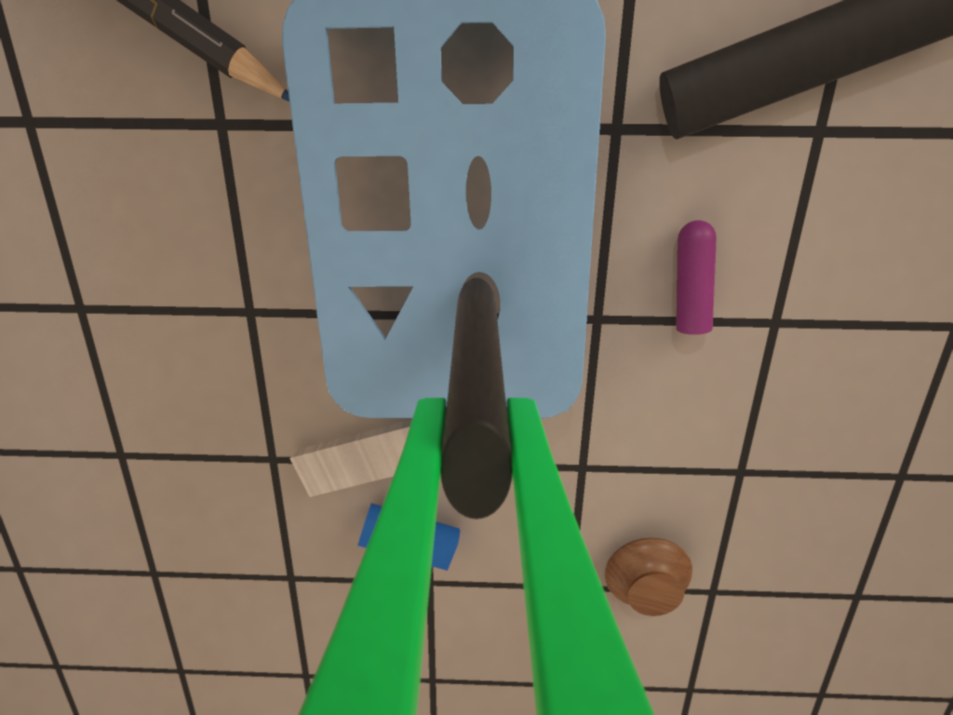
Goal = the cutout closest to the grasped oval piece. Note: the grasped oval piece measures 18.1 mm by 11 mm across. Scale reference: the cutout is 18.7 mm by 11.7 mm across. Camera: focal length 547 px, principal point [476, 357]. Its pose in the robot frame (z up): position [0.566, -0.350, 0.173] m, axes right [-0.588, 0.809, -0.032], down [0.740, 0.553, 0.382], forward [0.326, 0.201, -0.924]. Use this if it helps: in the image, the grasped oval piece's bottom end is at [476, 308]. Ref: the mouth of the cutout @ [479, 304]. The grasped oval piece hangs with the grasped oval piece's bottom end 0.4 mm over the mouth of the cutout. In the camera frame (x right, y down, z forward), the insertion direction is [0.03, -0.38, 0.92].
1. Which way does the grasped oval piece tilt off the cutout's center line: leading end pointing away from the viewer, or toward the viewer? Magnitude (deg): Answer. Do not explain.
toward, 1.0°

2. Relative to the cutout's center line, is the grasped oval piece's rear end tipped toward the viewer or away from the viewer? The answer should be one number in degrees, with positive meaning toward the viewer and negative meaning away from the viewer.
-1.0

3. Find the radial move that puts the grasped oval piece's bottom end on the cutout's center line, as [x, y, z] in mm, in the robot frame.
[-1.3, 0.1, 0.0]

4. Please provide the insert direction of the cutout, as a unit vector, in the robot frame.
[0.00, 0.00, -1.00]

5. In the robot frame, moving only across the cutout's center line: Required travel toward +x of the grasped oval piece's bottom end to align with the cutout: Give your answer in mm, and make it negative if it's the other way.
-1.3

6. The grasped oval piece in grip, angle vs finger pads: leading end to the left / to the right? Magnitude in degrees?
0.0°

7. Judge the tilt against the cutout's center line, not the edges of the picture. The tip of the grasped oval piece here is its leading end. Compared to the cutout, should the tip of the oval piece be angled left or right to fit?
Right.

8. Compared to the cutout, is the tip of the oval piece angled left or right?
Left.

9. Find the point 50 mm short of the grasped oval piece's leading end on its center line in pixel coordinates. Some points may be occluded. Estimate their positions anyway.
[476, 389]

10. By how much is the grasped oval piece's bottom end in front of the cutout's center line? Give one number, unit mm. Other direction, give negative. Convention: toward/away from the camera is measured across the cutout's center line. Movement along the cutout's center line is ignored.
-1.1

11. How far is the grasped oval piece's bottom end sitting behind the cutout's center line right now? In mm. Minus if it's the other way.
1.1

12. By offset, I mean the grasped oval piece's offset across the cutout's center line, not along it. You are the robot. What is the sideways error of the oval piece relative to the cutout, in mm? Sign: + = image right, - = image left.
-0.8 mm

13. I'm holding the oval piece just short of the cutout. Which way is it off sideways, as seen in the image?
Left.

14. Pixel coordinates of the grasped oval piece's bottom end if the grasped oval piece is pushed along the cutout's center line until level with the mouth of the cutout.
[476, 308]

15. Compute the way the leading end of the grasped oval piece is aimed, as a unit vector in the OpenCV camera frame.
[0.00, -0.40, 0.92]

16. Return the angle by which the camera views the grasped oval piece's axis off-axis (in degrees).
18.5°
